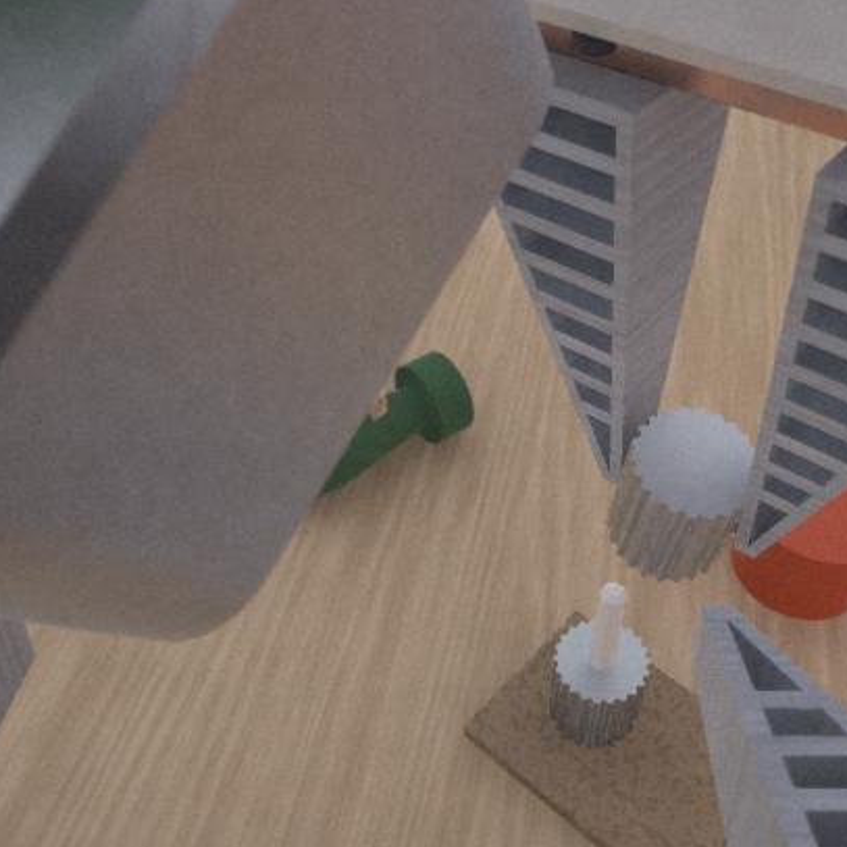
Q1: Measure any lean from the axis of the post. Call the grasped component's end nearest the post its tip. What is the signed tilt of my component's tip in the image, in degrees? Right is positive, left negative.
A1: -6°
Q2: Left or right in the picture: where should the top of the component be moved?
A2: Left
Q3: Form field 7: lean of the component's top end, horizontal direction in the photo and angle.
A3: Right, 6°
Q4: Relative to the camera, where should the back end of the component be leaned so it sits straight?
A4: Away from the camera
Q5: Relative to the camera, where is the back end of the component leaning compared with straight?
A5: Toward the camera
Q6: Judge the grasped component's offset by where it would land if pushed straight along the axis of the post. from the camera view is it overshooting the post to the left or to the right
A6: to the right
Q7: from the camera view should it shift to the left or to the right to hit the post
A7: to the left
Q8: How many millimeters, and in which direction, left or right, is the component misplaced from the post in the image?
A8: 6.4 mm, right
